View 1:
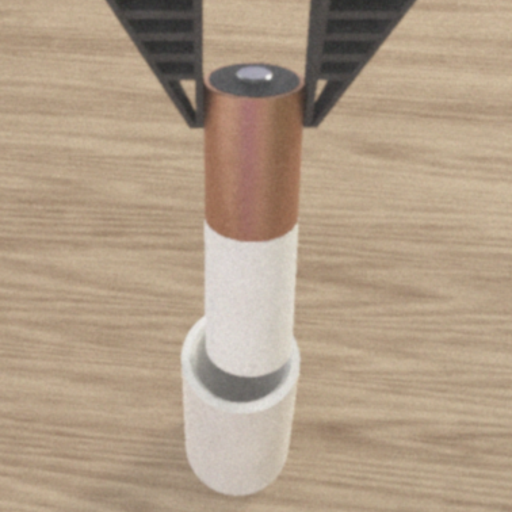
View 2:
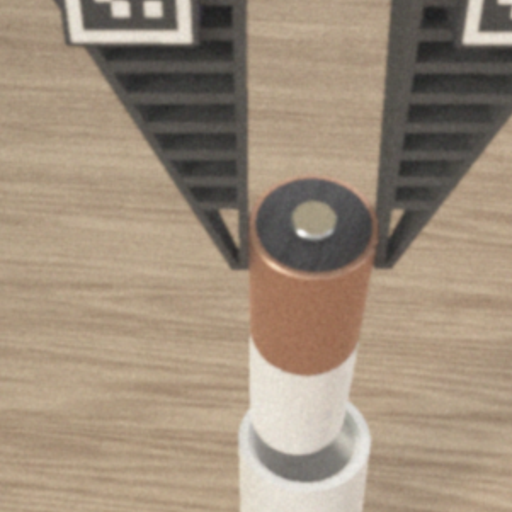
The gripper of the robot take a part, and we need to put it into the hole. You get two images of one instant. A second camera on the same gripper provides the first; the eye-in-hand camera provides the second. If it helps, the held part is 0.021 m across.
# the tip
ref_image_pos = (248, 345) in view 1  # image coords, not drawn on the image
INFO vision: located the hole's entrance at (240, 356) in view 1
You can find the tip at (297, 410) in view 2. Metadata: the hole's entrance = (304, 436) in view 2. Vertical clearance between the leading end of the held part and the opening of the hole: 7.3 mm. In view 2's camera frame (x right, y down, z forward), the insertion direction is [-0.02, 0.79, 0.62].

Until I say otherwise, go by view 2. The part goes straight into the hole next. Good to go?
Not yet. Tilt the part's upper end 15 deg further from the camera, pivoting on its tip. Shift the part 2 mm to the right and 1 mm nearer to the camera. Then slide it straight in.
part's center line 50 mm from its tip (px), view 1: (252, 164)
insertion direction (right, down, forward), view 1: [-0.02, 0.79, 0.62]
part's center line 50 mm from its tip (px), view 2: (308, 290)
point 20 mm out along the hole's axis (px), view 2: (307, 376)
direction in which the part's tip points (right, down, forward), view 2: [-0.03, 0.59, 0.80]
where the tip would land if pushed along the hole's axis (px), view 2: (296, 431)
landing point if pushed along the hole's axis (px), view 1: (247, 361)

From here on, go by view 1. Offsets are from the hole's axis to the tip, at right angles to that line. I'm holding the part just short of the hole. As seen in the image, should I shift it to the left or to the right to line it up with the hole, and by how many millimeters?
To the left, 2 mm
